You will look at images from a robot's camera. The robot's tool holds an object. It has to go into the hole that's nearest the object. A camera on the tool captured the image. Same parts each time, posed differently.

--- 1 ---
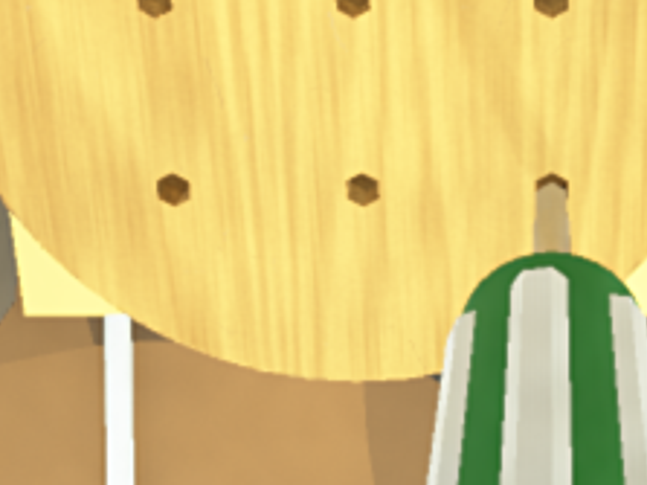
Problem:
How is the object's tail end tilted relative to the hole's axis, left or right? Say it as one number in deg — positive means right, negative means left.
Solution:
0.0

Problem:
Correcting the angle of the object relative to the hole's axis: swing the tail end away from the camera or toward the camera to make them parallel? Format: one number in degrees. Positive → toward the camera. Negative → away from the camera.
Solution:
0.0

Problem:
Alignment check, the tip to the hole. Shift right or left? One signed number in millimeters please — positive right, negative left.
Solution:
0
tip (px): (551,198)

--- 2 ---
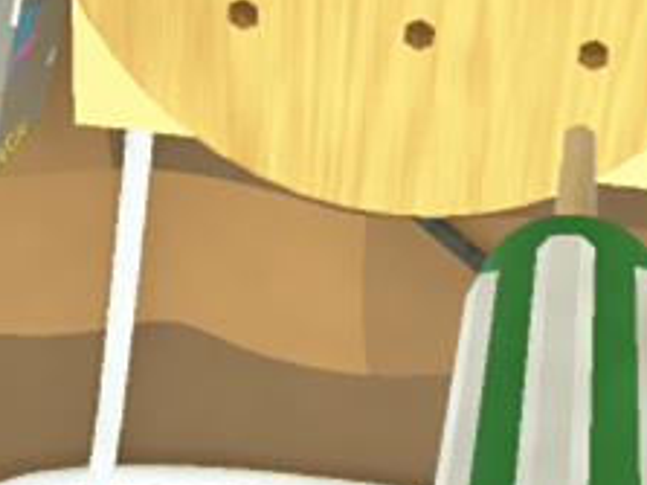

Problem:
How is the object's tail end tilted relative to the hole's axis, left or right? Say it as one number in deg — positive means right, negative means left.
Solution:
-1.2

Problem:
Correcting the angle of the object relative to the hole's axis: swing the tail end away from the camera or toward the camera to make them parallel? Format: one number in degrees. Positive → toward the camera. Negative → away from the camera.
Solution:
2.2

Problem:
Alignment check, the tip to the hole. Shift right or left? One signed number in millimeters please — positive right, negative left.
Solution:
2
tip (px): (579,138)
